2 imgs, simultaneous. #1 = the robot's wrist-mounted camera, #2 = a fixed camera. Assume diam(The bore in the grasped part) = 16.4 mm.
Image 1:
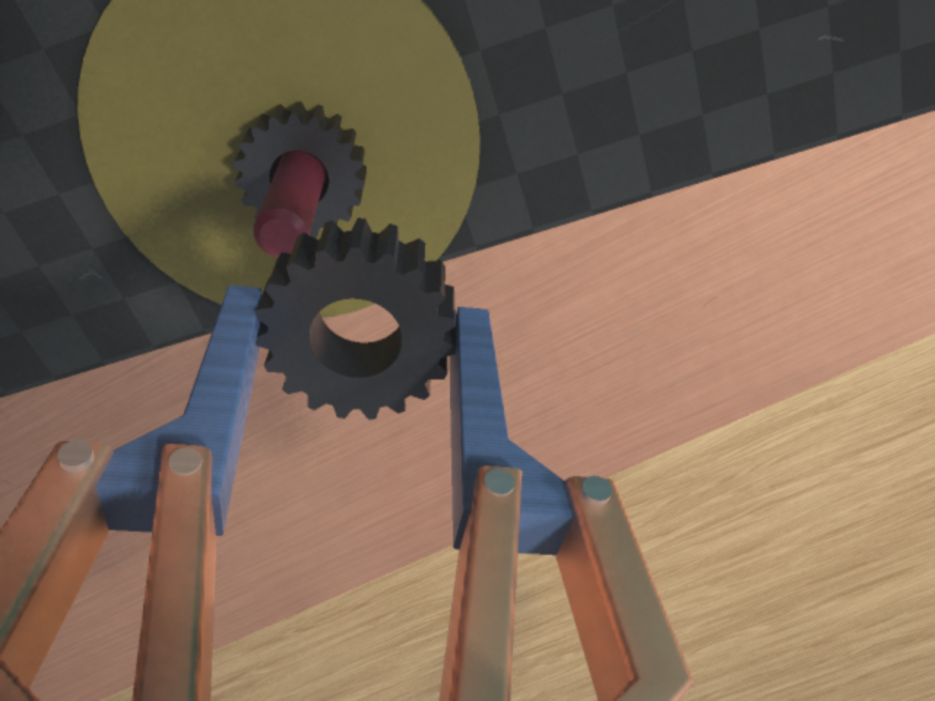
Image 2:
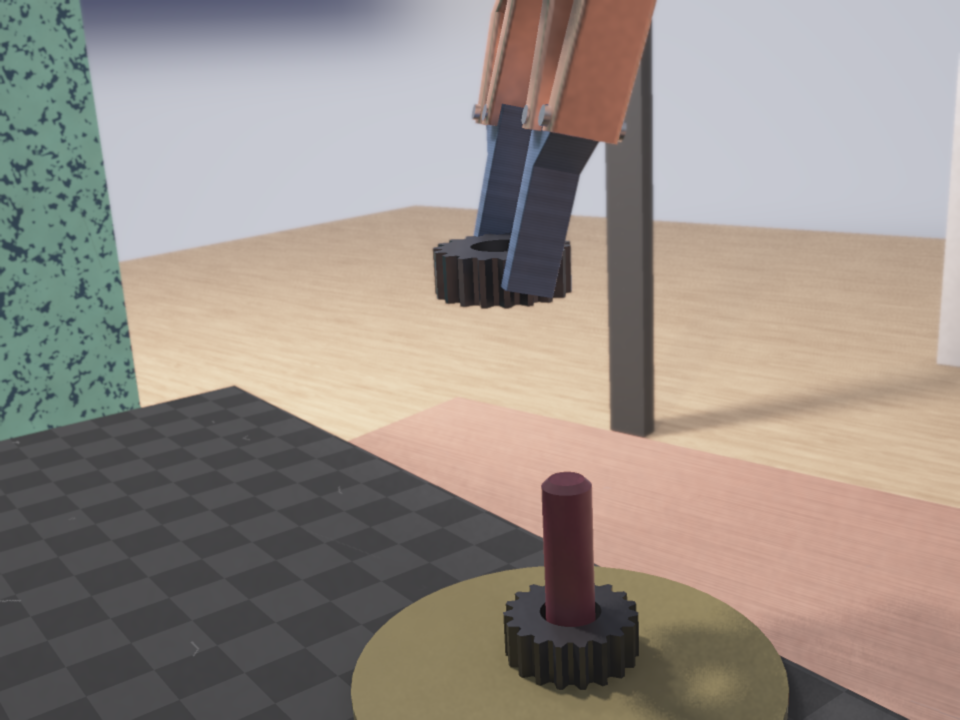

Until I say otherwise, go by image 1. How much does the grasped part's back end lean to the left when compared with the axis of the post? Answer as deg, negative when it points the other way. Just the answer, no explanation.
1
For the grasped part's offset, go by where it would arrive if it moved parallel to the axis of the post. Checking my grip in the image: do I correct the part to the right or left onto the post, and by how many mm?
Left, 19.8 mm
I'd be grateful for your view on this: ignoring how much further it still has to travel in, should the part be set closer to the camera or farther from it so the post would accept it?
farther
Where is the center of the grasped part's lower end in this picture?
[361, 305]
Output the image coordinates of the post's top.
[279, 237]
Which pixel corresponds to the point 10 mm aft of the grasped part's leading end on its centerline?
[357, 332]
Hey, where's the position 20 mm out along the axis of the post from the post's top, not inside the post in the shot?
[266, 275]
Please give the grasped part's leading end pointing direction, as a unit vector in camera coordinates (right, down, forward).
[-0.01, -0.54, 0.84]
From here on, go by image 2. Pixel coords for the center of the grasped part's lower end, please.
[503, 291]
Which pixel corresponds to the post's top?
[566, 478]
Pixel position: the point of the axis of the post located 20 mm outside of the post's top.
[564, 404]
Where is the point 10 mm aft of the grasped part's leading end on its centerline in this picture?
[502, 254]
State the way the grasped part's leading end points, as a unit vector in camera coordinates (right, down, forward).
[0.04, 0.95, 0.30]
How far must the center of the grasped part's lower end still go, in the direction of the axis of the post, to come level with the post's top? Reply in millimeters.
45.3 mm
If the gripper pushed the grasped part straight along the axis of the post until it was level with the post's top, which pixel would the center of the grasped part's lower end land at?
[511, 453]
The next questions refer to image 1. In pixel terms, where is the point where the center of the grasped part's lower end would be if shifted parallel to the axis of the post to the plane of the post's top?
[373, 210]
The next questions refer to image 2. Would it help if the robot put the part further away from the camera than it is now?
No
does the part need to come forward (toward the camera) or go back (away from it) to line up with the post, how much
forward, 18.7 mm
